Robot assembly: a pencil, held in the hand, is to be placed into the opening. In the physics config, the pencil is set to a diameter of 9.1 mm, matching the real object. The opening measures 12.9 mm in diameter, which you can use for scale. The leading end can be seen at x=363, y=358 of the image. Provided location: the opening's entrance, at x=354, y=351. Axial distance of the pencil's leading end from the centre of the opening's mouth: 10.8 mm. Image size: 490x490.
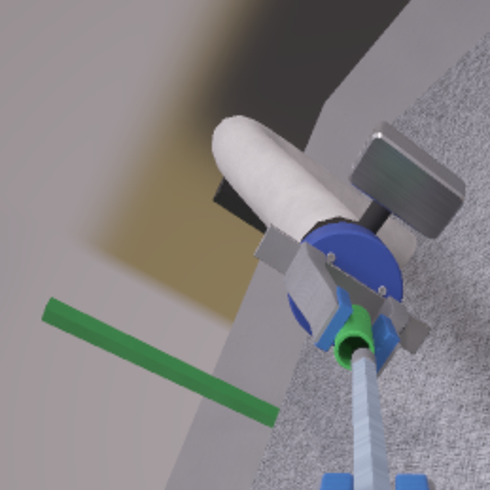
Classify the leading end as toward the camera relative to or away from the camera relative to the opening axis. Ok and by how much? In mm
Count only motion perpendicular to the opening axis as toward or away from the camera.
0.0 mm
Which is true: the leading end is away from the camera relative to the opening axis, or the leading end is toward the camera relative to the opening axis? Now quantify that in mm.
0.0 mm
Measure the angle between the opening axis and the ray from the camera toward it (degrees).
15.7°
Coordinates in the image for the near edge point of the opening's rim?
x=353, y=335
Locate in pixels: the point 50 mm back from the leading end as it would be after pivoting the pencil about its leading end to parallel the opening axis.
x=366, y=406
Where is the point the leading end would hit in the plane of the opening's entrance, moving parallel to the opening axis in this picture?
x=362, y=351
